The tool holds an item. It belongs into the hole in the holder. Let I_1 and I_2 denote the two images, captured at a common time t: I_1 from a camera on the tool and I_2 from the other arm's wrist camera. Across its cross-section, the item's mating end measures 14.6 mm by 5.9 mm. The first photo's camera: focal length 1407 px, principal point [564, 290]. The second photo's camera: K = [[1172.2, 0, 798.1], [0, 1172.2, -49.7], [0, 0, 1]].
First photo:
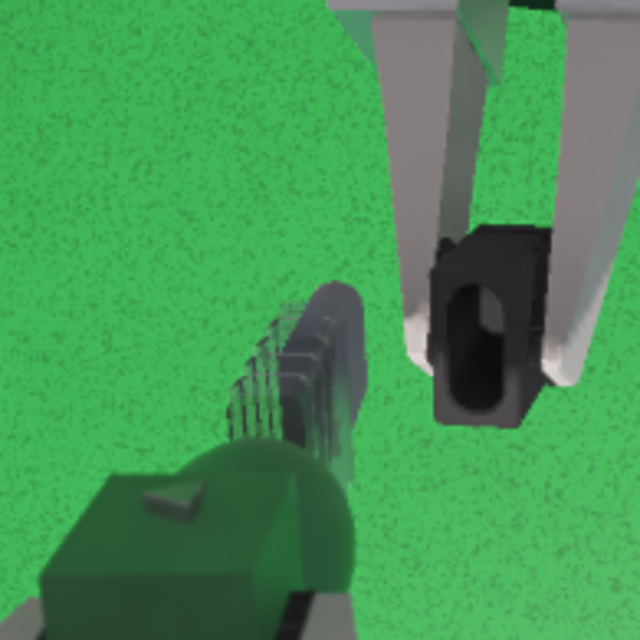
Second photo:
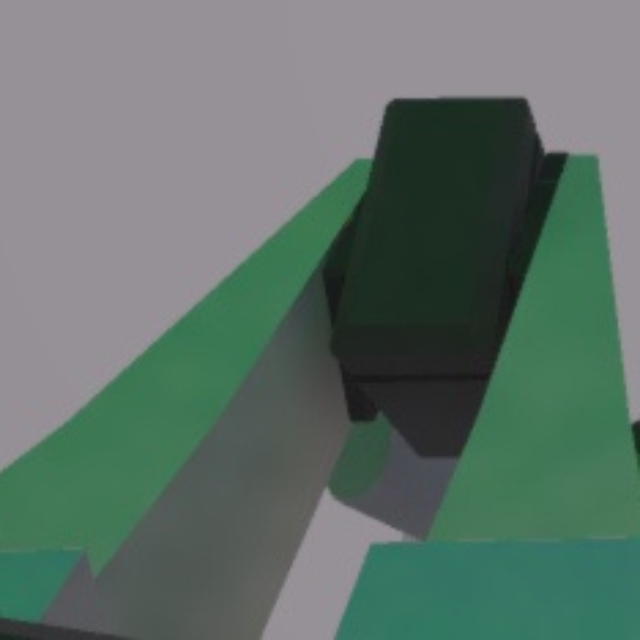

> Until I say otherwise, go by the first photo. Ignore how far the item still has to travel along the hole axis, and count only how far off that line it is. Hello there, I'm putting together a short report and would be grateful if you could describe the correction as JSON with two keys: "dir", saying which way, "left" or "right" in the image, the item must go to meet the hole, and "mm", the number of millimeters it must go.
{"dir": "right", "mm": 13.1}
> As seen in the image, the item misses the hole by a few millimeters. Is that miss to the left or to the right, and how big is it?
To the left, 13.1 mm
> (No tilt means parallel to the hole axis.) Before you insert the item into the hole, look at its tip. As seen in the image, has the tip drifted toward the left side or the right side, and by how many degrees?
The left side, 11.3 degrees
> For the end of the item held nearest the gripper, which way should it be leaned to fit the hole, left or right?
left
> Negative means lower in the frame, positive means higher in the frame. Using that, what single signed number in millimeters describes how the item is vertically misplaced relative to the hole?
+2.9 mm
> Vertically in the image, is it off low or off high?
High
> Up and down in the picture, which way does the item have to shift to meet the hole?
Down
